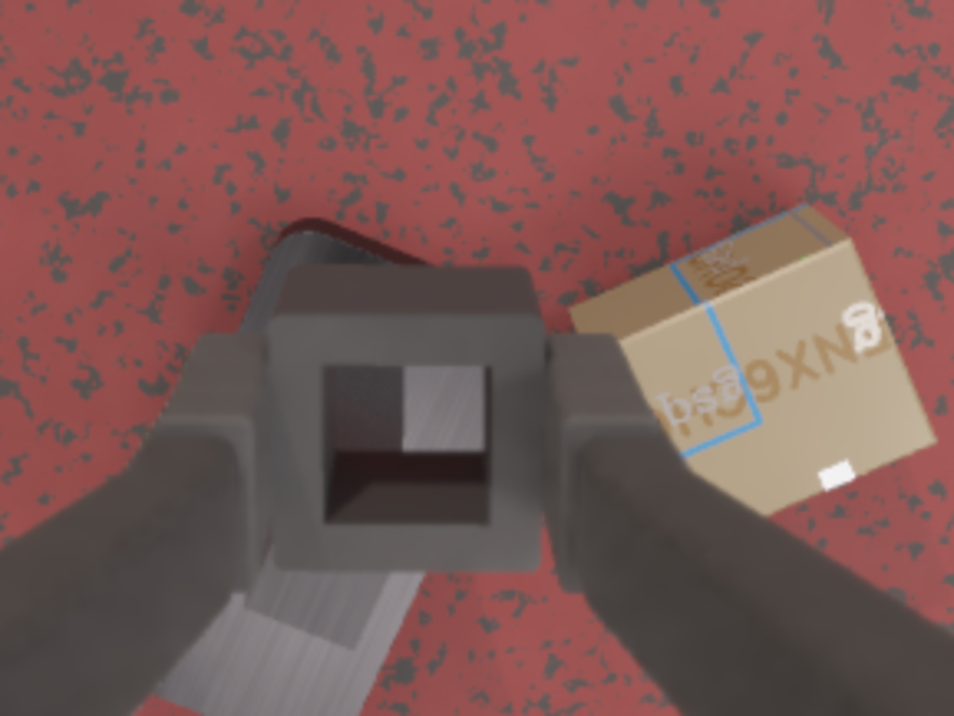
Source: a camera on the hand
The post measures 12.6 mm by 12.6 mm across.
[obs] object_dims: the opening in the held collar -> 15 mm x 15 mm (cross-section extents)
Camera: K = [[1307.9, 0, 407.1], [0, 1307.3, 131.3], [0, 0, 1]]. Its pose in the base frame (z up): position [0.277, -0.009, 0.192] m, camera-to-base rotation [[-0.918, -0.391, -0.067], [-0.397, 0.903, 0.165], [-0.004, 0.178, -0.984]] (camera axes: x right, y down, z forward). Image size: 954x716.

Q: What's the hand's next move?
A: Turn the held collar 23° clockwise, as seen from its tail end. Move the held collar 7.2 mm left and 22.6 mm to the far side. Then push it straight on.
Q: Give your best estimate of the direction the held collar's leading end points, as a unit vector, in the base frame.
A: [-0.01, 0.00, -1.00]
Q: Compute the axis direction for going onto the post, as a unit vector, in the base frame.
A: [0.00, 0.00, -1.00]
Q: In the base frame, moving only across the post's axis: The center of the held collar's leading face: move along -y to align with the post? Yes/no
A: no
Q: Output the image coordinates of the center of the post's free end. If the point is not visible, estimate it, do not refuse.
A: (322, 578)
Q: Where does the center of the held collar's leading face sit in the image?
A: (409, 380)
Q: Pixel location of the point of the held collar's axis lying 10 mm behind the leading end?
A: (407, 418)
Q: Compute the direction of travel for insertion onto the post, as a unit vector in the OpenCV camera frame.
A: [0.00, -0.18, 0.98]
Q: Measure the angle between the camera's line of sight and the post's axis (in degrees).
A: 29
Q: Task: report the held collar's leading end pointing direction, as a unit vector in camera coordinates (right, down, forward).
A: [0.01, -0.17, 0.98]
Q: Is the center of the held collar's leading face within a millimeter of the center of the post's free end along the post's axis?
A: yes
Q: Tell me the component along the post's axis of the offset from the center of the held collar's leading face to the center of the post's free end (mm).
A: 0.3
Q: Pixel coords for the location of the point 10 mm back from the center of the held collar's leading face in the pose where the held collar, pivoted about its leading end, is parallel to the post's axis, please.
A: (408, 419)
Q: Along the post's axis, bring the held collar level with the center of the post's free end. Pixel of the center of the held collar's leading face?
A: (409, 378)
